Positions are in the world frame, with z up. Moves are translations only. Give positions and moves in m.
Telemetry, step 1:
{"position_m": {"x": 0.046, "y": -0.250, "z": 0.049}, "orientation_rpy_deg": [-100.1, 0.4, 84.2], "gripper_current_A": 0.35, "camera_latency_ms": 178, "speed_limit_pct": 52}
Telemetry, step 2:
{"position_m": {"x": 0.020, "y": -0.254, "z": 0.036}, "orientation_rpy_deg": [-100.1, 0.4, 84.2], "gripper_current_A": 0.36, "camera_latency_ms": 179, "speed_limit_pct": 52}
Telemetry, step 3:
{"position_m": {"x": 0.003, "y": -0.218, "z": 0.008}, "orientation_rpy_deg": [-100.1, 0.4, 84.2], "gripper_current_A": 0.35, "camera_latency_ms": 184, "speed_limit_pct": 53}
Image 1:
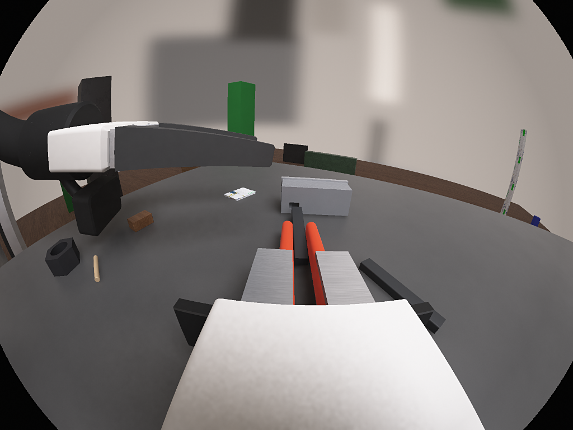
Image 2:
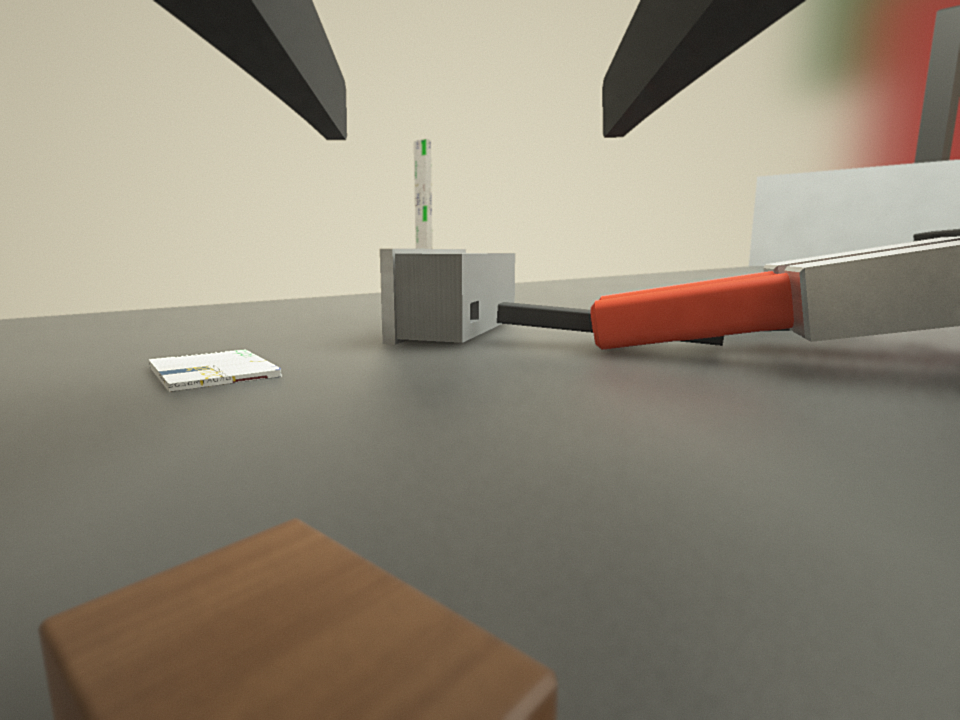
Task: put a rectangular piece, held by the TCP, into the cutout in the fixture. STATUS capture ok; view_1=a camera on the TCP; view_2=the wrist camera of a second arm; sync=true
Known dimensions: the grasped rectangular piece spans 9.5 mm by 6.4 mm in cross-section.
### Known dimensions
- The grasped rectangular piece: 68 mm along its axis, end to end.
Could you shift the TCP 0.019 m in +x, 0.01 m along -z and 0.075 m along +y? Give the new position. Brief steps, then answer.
Now at {"x": 0.003, "y": -0.218, "z": 0.008}
Move by {"x": 0.019, "y": 0.075, "z": -0.010}
x: 0.003 + 0.019 = 0.022
y: -0.218 + 0.075 = -0.143
z: 0.008 - 0.010 = -0.002
So: {"x": 0.022, "y": -0.143, "z": -0.002}
